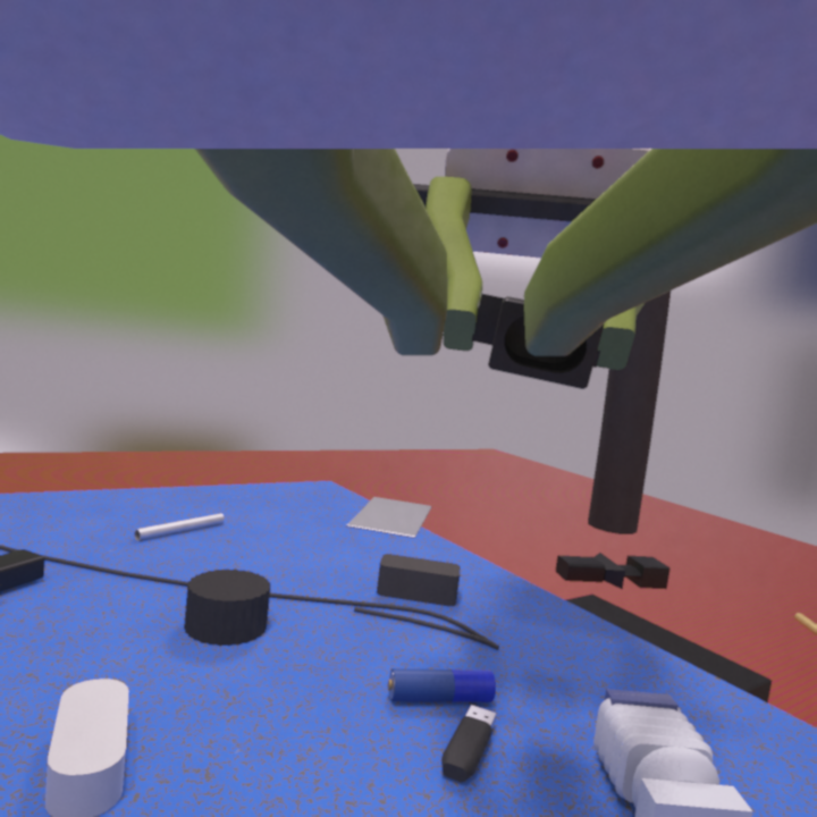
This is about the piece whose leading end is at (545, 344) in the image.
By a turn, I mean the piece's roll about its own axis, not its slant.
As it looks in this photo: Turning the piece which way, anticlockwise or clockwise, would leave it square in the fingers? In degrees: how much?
Anticlockwise, 5°
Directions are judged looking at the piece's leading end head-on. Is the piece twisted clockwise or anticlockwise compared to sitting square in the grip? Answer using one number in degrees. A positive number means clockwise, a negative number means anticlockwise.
5
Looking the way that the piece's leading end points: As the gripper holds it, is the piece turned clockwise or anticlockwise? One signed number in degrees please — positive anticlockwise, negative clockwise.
5
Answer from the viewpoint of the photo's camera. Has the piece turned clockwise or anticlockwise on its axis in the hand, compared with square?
Clockwise
